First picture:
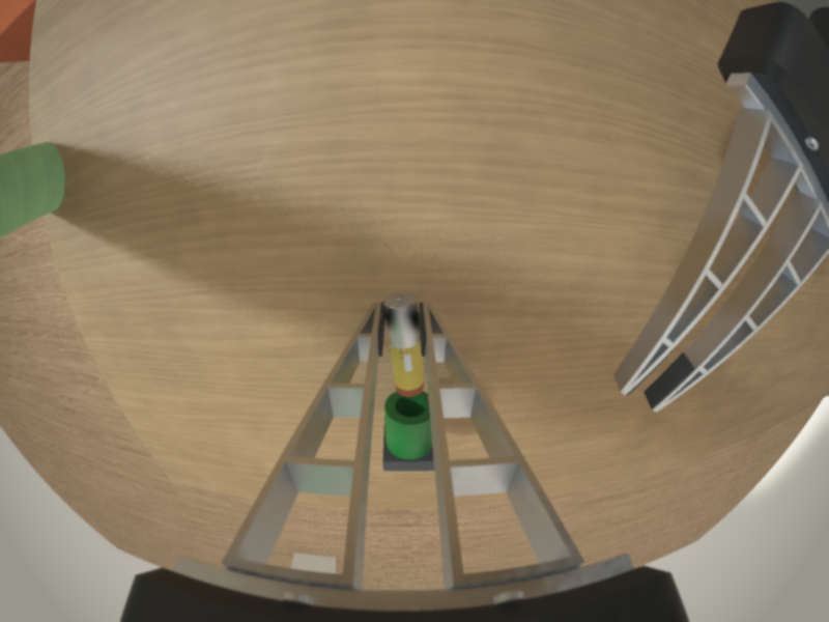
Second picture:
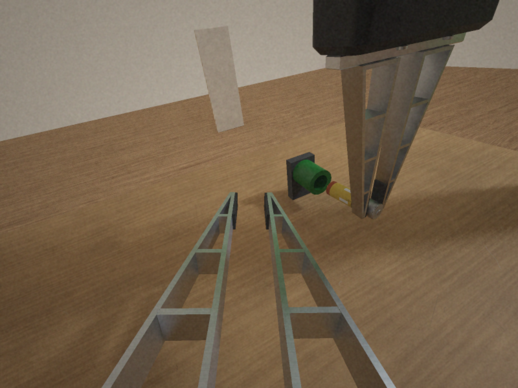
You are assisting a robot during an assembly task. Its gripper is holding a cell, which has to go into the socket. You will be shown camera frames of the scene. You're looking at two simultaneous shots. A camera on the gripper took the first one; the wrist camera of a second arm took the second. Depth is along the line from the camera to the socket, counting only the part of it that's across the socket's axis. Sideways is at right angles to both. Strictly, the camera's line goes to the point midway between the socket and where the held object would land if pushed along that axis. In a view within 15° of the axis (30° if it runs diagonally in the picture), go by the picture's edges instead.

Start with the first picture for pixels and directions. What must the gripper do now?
Tilt the cell's tail end 5.7° right, pivoting on its tip. Move the cell 2 mm away from the camera. Then slide it straight in.
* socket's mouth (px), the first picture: x=410, y=405
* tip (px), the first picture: x=410, y=386
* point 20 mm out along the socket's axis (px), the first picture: x=411, y=377
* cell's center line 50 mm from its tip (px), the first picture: x=400, y=298
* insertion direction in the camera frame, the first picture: [-0.02, 0.87, 0.49]
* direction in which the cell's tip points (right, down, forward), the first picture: [0.08, 0.86, 0.51]
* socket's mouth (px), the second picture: x=320, y=182
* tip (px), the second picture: x=331, y=187
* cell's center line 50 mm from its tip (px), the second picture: x=377, y=212
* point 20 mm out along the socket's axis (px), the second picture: x=333, y=191
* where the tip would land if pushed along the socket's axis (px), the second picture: x=320, y=181
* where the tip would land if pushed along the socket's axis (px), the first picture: x=409, y=408
